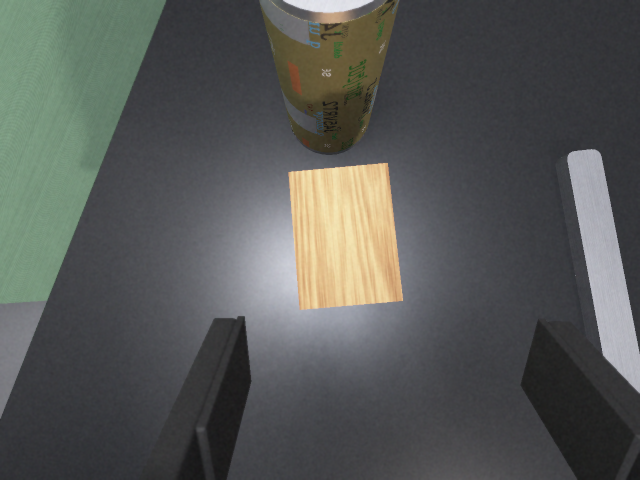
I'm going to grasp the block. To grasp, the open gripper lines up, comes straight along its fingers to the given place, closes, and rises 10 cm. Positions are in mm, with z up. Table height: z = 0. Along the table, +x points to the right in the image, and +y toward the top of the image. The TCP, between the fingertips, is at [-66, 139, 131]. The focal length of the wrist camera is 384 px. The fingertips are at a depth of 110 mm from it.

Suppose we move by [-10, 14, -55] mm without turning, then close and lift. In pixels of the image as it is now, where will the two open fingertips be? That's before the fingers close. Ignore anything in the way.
[253, 293] and [437, 295]

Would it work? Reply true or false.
false
